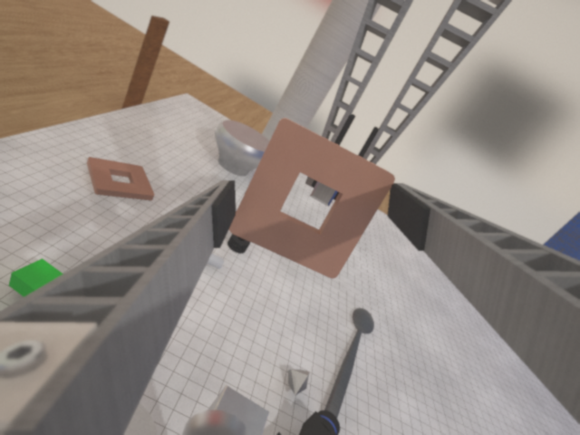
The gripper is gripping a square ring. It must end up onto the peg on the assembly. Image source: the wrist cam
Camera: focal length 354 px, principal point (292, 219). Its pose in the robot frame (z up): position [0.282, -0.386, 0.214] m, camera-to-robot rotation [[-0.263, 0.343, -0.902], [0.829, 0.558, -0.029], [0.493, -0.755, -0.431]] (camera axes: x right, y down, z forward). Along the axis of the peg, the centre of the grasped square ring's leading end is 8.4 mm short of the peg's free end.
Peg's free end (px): (324, 192)
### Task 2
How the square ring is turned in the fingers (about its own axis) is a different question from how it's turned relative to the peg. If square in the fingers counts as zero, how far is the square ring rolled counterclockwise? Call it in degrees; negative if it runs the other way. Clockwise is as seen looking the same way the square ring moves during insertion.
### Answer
-26
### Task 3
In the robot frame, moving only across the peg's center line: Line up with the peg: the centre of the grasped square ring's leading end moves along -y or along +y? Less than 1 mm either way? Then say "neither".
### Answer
+y
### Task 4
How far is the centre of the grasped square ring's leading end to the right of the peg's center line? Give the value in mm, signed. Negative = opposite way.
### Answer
-5.7
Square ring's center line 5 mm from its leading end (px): (310, 203)
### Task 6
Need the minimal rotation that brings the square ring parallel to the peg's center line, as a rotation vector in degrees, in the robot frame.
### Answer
[2, 2, -12]
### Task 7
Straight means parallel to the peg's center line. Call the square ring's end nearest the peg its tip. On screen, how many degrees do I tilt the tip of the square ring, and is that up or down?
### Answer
5°, down
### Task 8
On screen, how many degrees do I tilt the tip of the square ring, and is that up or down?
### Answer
5°, down
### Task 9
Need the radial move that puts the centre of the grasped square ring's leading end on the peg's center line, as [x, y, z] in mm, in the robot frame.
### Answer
[-0.8, 3.5, 5.1]
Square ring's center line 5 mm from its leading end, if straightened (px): (307, 202)
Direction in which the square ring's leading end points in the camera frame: [-0.02, -0.31, 0.95]
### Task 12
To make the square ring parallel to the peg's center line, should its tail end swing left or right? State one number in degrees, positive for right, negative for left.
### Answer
-12
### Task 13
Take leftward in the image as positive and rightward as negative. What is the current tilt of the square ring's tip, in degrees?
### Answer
12°
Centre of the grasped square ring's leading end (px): (309, 200)
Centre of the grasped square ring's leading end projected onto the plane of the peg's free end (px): (312, 197)
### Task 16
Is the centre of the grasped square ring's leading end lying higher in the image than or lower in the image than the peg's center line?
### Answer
Lower
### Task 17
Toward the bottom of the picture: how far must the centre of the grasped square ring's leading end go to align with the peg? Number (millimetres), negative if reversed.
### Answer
-2.4
